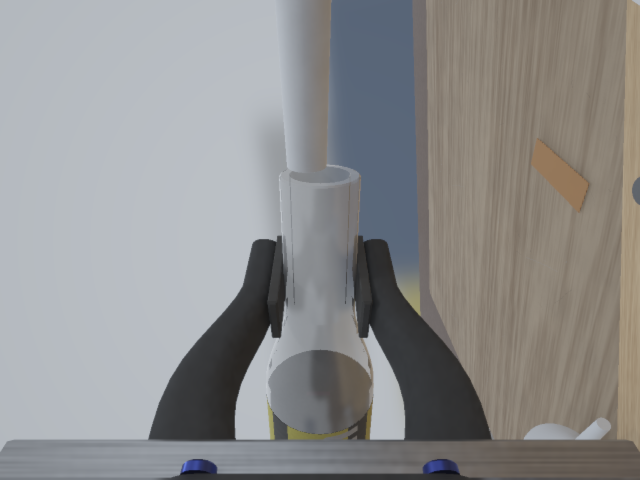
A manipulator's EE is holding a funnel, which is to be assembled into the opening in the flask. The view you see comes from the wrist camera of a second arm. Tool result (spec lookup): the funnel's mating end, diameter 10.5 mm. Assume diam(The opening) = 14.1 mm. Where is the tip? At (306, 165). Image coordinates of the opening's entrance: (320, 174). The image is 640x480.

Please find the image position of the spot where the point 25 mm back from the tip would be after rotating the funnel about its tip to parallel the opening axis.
(304, 31)

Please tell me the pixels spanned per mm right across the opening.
4.4

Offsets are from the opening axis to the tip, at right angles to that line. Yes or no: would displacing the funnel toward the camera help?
No

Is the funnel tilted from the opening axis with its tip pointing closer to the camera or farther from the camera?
farther

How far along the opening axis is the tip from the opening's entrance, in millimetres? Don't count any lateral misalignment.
3.4 mm

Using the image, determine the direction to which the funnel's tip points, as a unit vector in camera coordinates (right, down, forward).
[0.00, 0.85, 0.52]

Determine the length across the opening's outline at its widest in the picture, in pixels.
61 px

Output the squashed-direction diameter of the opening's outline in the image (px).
17 px

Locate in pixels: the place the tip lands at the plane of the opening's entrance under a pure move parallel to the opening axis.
(307, 181)

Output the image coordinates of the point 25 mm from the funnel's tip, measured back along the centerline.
(303, 31)

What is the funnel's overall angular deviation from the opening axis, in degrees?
6°
